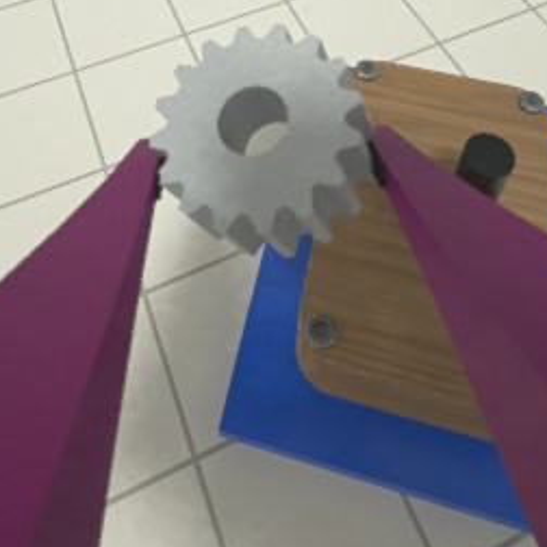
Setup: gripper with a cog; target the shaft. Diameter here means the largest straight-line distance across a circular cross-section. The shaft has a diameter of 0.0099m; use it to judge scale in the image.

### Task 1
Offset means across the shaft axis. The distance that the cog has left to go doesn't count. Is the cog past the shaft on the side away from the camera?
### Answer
No
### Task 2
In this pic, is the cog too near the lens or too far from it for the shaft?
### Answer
Too near
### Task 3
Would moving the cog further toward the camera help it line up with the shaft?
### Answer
No
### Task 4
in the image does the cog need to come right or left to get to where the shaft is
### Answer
right
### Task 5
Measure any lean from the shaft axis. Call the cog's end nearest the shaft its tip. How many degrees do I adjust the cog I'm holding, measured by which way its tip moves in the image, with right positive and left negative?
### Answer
-10.9°
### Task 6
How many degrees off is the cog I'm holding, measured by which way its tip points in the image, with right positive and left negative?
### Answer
10.9°
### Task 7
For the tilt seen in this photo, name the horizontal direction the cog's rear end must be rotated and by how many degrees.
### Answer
Right, 10.9°
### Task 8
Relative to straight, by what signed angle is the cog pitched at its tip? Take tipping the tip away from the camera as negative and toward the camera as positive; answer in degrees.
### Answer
-14.4°
